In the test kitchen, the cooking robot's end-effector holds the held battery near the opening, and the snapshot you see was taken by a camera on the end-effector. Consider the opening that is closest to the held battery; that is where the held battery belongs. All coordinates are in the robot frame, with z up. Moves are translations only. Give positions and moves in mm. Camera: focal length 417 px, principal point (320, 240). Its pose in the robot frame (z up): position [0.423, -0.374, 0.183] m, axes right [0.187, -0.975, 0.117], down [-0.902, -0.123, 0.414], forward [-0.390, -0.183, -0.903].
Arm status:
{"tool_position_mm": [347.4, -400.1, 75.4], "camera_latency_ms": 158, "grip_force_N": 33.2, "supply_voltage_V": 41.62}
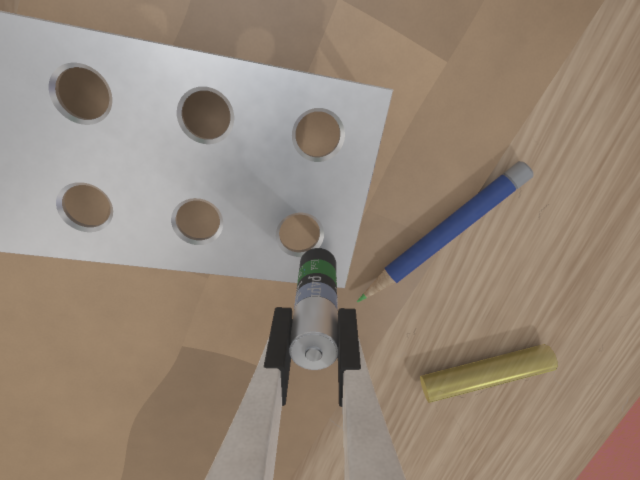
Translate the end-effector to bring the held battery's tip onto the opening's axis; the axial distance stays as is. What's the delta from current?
[7.9, 8.0, 0.0]
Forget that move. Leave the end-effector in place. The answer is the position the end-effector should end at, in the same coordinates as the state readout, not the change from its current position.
[347.4, -400.1, 75.4]
